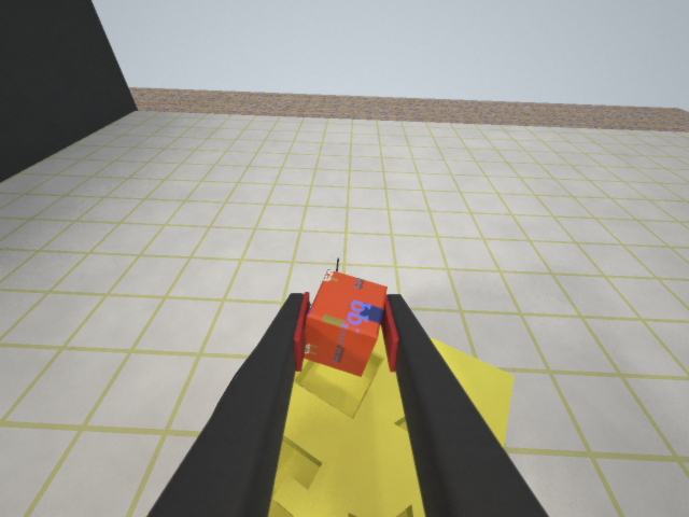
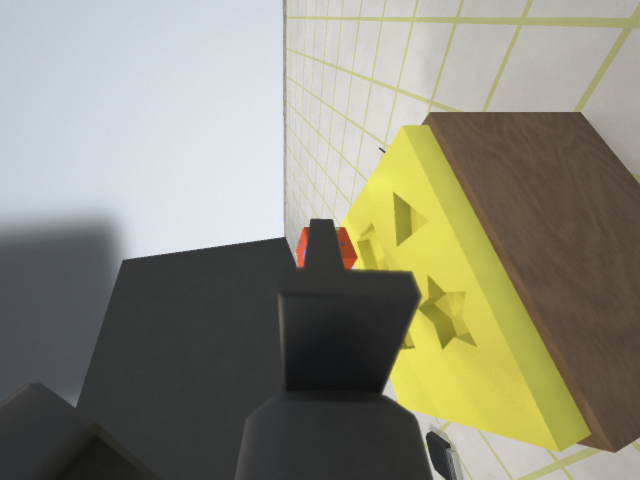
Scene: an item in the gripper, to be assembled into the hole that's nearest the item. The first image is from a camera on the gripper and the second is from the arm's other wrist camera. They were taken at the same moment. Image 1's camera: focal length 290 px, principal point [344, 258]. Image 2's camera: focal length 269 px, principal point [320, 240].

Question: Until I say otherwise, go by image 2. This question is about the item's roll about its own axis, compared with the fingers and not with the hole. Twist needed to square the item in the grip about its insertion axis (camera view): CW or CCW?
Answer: CCW
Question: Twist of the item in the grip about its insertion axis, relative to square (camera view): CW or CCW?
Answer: CW
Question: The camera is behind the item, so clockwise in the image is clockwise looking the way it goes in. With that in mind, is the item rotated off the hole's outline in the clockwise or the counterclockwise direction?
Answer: It's rotated off in the counterclockwise direction.
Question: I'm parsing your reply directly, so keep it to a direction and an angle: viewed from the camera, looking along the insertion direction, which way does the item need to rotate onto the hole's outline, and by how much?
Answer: clockwise 16°
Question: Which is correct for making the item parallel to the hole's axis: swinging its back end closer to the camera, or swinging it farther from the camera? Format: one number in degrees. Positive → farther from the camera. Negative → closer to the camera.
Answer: 5
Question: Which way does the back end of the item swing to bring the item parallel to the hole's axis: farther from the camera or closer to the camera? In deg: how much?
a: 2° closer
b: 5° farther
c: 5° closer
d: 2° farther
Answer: b
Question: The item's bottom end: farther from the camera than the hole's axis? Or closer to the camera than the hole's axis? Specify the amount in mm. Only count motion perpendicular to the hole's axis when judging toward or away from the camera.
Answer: farther, 2.9 mm
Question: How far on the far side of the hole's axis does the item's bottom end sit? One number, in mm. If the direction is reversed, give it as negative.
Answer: 2.9
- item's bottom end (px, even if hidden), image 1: [338, 342]
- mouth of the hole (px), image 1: [339, 368]
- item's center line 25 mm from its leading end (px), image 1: [350, 300]
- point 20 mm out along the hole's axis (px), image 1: [340, 341]
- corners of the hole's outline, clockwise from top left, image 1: [329, 330], [382, 358], [352, 416], [293, 379]
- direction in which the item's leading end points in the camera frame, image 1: [-0.16, 0.74, 0.66]
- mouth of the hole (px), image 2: [370, 253]
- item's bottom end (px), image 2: [345, 254]
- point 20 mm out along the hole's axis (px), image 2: [337, 259]
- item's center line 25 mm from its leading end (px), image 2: [303, 255]
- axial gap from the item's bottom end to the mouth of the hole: 13.8 mm
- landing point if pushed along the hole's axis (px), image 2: [367, 250]
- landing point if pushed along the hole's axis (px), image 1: [338, 360]
